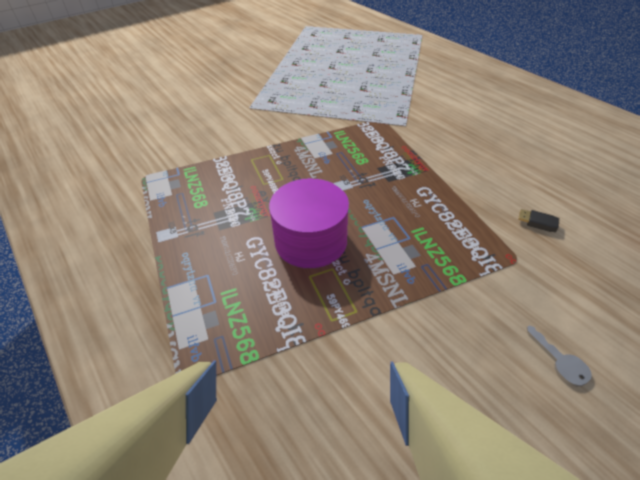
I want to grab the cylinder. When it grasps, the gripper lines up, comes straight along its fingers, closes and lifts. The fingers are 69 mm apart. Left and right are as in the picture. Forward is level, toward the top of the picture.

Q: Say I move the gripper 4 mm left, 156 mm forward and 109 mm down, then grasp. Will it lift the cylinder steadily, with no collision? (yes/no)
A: no

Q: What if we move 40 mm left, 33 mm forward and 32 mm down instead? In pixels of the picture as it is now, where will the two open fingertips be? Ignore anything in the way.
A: [161, 347] and [296, 347]

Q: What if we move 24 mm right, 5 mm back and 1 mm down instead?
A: [276, 394] and [453, 395]

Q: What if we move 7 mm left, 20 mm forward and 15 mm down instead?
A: [215, 352] and [366, 352]
